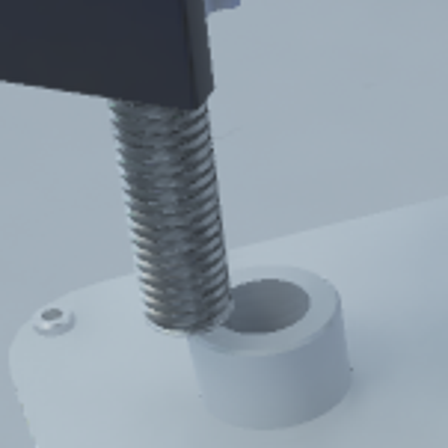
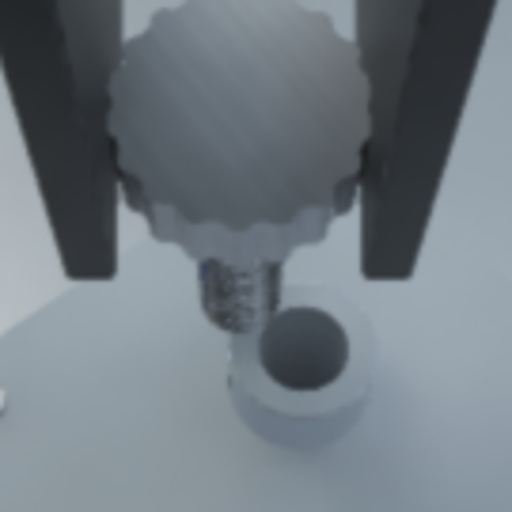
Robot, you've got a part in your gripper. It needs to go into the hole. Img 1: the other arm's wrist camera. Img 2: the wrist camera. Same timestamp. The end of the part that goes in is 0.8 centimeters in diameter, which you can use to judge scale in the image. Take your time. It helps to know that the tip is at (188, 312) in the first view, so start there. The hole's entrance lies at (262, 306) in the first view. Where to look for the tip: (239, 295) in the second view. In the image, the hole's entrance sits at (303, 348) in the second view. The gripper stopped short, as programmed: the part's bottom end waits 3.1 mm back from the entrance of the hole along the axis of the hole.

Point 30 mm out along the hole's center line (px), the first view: (207, 8)
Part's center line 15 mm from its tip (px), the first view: (167, 169)
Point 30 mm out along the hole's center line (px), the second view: (319, 208)
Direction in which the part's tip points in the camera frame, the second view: [0.00, 0.31, 0.95]
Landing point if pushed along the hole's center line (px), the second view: (239, 308)
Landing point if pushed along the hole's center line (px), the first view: (195, 340)

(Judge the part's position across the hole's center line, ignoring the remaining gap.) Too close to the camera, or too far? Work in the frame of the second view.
Too far.

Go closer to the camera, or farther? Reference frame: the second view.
Closer.

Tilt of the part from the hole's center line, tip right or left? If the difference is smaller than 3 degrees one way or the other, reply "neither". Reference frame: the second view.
neither

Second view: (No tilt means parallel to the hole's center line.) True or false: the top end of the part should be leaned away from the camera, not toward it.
True

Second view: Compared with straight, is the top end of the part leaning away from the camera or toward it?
Toward

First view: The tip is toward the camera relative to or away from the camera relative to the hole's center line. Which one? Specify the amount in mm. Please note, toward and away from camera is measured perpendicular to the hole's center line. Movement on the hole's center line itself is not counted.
Toward, 4 mm
